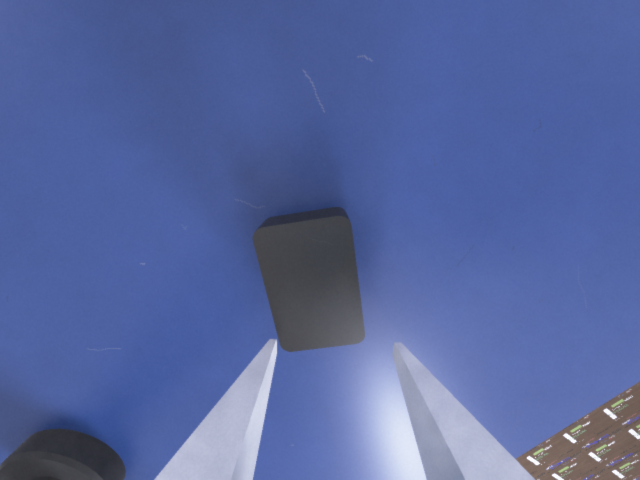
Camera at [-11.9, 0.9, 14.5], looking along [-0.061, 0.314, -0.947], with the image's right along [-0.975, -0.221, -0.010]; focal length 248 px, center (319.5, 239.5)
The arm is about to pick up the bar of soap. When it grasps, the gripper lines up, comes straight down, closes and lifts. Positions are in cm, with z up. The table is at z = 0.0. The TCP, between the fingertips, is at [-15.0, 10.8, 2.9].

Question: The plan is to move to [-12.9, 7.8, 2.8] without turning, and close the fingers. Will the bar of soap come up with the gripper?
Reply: No

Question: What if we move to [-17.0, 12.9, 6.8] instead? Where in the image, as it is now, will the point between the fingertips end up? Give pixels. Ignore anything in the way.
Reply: [370, 450]

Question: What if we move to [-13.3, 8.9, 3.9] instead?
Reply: [313, 324]
